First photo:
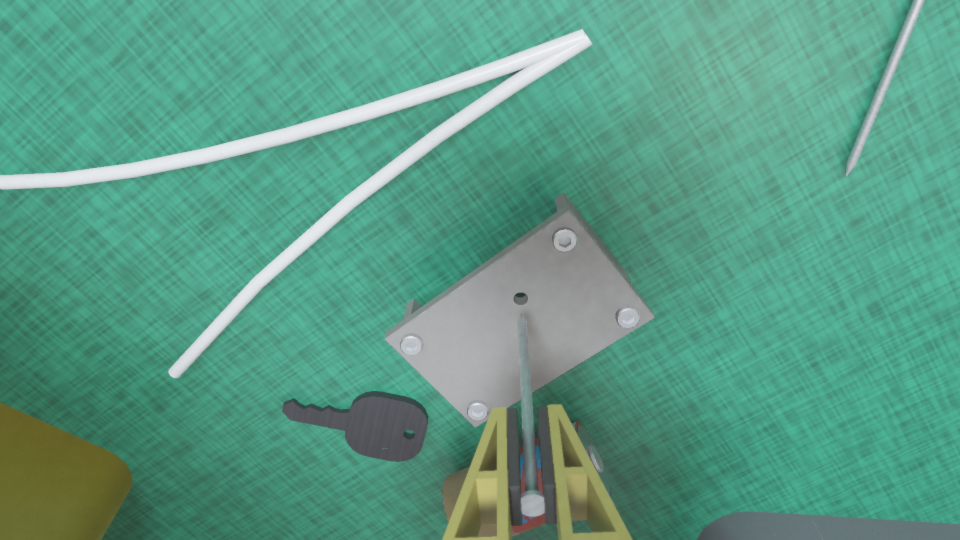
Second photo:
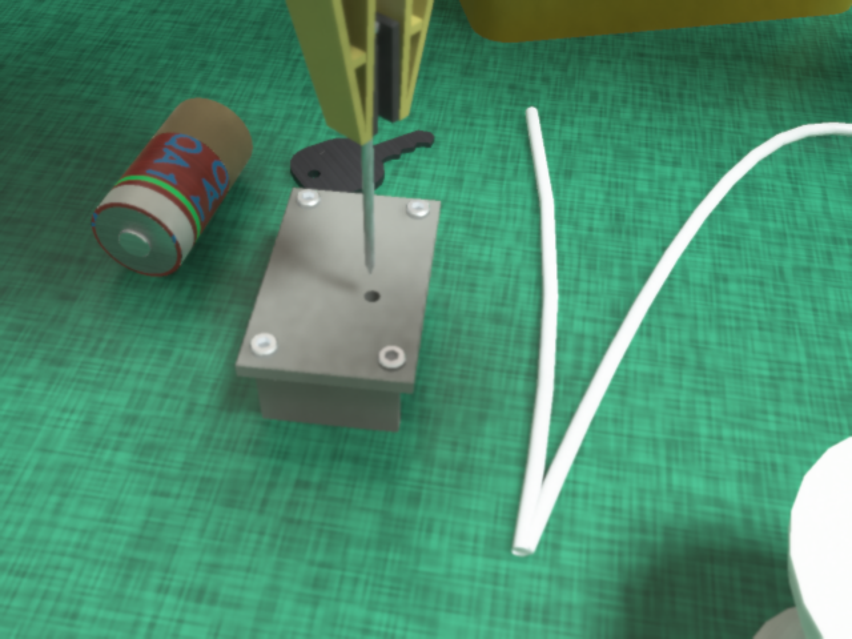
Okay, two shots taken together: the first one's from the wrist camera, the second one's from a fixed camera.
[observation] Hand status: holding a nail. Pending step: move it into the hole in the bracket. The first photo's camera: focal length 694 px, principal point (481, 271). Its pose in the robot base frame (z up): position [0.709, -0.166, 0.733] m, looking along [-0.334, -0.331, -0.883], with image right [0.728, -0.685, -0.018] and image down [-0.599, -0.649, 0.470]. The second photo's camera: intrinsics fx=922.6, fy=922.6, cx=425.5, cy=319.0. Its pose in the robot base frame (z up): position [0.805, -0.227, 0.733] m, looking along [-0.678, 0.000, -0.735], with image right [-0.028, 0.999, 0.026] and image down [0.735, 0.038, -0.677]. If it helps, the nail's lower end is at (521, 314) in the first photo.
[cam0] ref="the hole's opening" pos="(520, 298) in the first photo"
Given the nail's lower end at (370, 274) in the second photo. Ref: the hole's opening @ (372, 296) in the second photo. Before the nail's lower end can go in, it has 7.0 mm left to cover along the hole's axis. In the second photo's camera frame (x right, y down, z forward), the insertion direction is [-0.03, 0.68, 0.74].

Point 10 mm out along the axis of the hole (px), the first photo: (521, 318)
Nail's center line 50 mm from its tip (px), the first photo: (529, 447)
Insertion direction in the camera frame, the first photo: [0.02, -0.47, 0.88]
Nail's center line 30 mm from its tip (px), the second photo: (367, 173)
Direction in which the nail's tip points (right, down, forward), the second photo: [-0.03, 0.68, 0.73]
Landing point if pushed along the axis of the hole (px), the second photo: (370, 295)
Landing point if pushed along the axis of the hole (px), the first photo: (520, 300)
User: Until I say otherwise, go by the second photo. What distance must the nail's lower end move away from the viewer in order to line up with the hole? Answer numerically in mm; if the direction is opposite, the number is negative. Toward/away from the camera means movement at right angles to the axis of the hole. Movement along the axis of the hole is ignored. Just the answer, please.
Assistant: -0.4
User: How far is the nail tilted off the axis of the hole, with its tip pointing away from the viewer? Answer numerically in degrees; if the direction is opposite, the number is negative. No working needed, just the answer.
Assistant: 0.0
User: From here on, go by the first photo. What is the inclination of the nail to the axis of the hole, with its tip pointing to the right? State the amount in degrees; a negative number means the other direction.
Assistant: 0.1
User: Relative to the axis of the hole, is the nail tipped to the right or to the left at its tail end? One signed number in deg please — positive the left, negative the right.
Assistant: 0.1
